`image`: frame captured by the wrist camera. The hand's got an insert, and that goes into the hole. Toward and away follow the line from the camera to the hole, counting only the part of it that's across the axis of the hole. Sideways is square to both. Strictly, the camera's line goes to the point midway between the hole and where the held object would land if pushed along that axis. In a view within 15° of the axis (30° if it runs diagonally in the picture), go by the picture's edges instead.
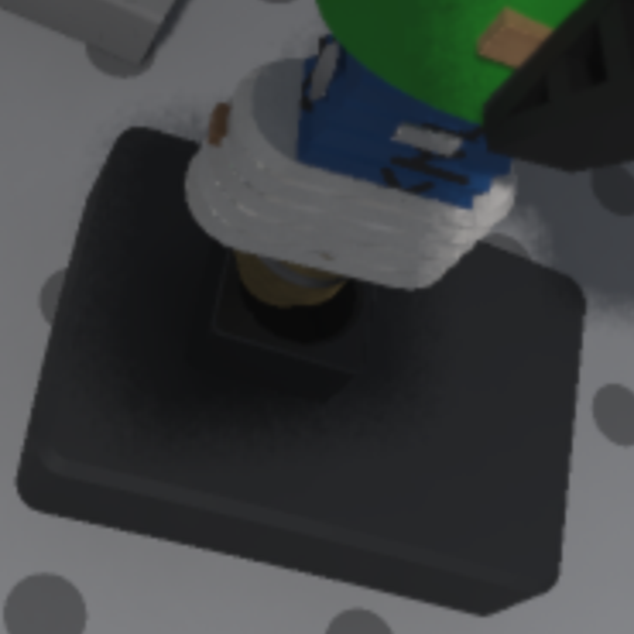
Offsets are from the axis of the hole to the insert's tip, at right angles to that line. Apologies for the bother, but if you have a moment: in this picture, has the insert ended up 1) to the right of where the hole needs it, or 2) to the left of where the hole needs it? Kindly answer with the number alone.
2
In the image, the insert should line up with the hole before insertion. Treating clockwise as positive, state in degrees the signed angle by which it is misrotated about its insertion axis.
-6°
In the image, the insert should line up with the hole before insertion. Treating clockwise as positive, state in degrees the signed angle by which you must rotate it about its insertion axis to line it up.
+6°
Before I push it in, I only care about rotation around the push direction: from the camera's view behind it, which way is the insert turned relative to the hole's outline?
Counterclockwise
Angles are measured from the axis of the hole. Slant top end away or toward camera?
toward
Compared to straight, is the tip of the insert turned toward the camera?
Yes
